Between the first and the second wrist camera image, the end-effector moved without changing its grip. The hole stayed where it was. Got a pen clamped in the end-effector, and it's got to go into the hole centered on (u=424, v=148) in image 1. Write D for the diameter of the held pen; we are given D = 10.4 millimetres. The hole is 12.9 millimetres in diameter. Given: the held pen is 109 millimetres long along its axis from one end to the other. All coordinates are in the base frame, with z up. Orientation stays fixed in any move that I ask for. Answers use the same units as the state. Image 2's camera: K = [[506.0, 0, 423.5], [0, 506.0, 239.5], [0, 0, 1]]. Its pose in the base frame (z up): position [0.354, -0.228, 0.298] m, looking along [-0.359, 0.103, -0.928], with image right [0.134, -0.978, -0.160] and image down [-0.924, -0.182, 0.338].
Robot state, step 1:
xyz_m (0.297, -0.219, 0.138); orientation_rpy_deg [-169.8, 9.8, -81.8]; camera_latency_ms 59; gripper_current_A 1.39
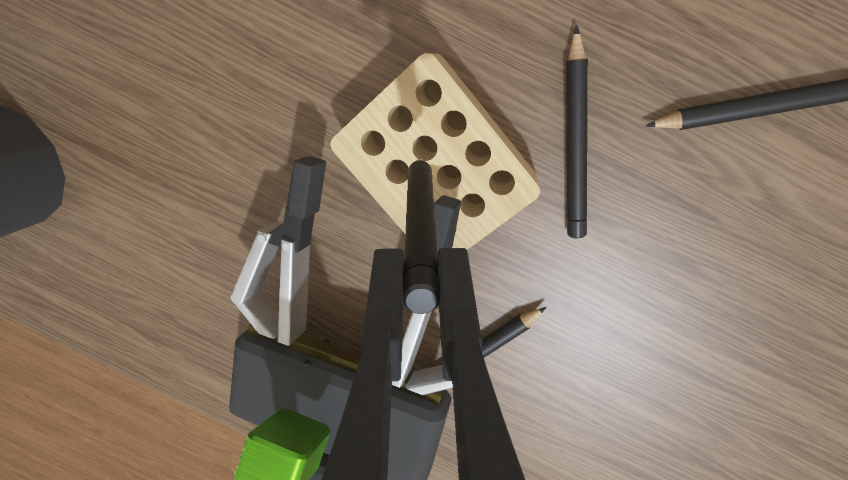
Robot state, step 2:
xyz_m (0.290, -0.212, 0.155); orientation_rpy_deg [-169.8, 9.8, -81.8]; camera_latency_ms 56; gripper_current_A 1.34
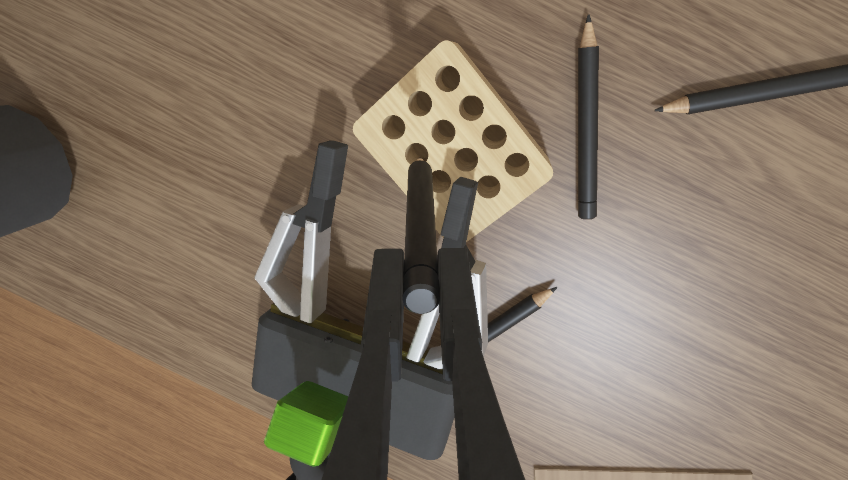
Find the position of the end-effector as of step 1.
(0.297, -0.219, 0.138)
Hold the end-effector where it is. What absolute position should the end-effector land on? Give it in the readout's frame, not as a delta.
(0.290, -0.212, 0.155)
